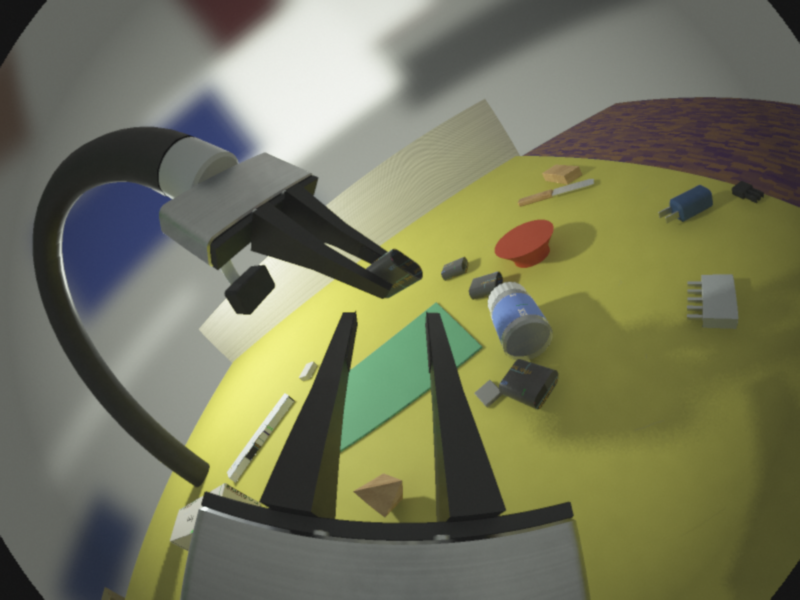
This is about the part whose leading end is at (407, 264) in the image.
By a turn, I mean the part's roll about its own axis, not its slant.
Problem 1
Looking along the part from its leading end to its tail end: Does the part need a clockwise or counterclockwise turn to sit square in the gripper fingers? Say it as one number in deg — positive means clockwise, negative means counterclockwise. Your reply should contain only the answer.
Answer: 20
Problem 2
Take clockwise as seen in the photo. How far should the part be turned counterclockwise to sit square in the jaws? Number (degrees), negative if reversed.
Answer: -20
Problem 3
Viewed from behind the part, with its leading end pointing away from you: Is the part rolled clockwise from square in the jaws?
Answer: yes
